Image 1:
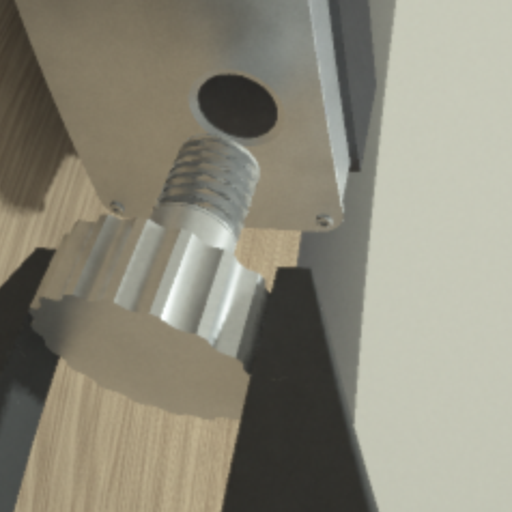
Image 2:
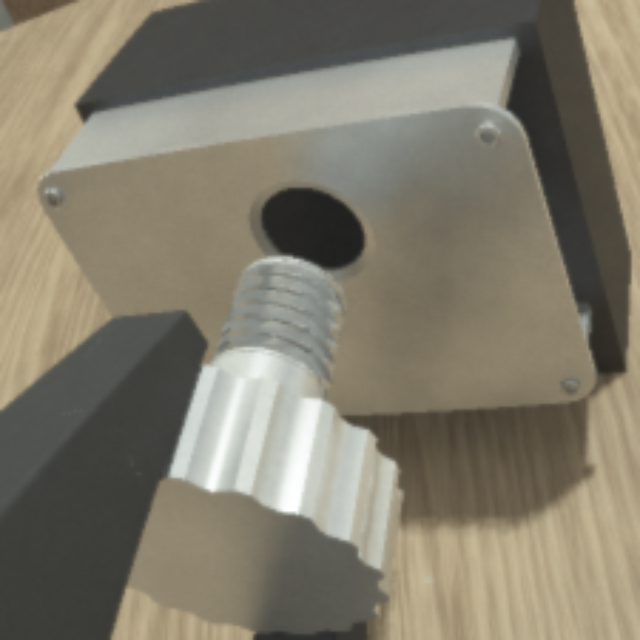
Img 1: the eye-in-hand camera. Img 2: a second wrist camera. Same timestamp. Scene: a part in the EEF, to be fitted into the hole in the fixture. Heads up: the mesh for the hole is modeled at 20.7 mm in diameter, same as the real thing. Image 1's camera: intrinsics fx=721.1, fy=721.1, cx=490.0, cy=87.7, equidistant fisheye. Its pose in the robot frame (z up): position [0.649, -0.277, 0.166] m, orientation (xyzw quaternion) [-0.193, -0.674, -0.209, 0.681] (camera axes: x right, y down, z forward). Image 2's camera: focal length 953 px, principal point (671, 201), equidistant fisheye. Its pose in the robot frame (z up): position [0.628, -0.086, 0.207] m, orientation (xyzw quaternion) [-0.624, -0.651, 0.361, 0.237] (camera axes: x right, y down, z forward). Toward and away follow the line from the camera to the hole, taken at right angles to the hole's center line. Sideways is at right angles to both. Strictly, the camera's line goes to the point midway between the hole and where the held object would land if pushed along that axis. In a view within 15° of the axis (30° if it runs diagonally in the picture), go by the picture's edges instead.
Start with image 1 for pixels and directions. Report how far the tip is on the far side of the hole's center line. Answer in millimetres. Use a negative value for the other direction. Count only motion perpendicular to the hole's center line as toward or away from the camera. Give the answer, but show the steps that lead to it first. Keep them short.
Image 1: tip at (220, 162), hole at (236, 109)
Image 2: tip at (293, 294), hole at (311, 233)
Let g be the gap along the axis, d the offset away from image 1's camera, and s the offset to the right in image 1
s ≈ 0.9 mm
In image 1 it looks 12.5 mm out along the axis: 0.71 g + 0.71 d = 12.5
In image 2 it looks 1.2 mm across the axis (right is positive): 0.98 d - 0.2 s = 1.2
Solving: g = 16.2 mm, d = 1.4 mm
Answer: 1.4
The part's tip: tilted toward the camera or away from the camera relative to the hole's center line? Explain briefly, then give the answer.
If it were straight, the part would be seen about 49° from end-on
It's seen about 53° from end-on
Its back end leans 53 - 49 = 4° away from the camera, so its tip points toward the camera
Answer: Toward
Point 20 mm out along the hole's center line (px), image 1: (213, 168)
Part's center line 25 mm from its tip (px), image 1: (185, 250)
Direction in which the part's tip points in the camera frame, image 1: [0.05, -0.66, 0.75]
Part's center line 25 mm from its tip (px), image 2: (260, 412)
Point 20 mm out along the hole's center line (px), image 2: (279, 311)
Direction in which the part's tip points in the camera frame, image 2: [-0.05, -0.67, 0.74]
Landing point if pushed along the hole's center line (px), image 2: (318, 232)
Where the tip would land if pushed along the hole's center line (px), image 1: (238, 114)
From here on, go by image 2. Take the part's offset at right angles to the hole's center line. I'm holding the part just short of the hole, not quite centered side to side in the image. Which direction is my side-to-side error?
Rightward.
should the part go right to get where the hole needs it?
no
